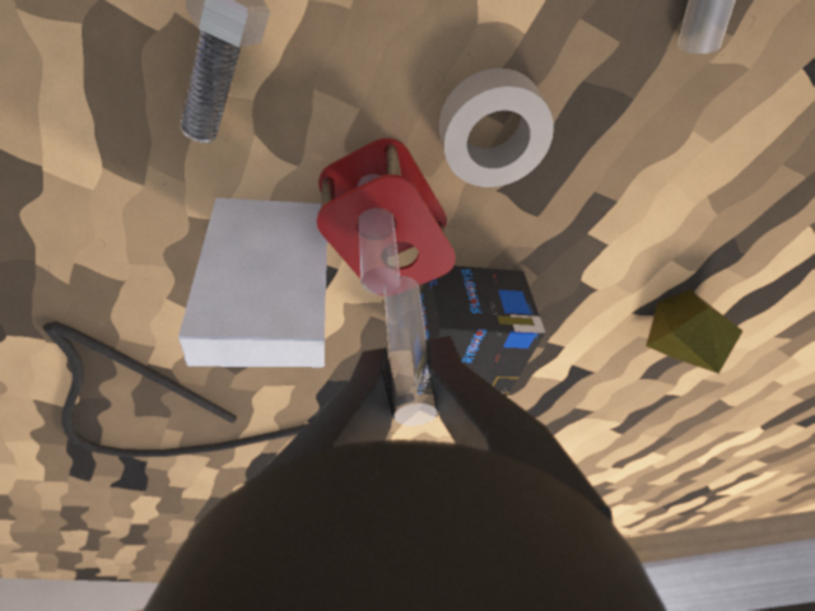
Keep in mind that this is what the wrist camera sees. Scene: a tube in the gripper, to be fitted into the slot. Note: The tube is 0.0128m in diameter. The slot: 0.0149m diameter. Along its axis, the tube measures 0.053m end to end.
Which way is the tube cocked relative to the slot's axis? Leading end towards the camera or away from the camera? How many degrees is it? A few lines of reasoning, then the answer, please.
Leading end at (401, 287)
50 mm back along its center line: (414, 405)
If it were straight, that would be at (414, 405)
The difference has a component of 0.0 px towards the camera
At about 1.72 px/mm, that's 0.0 / 1.72 = 0.0 mm
Its tail end leans asin(0.0 / 50) = 0° that way
=> 0°
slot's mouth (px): (399, 256)
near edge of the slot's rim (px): (398, 241)
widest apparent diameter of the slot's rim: 38 px
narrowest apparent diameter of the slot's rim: 28 px
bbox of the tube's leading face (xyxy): [385, 276, 416, 297]
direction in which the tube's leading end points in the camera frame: [-0.09, -0.74, 0.67]
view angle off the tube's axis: 46°
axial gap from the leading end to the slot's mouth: 17.0 mm
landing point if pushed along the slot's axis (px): (397, 256)
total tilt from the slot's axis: 0°
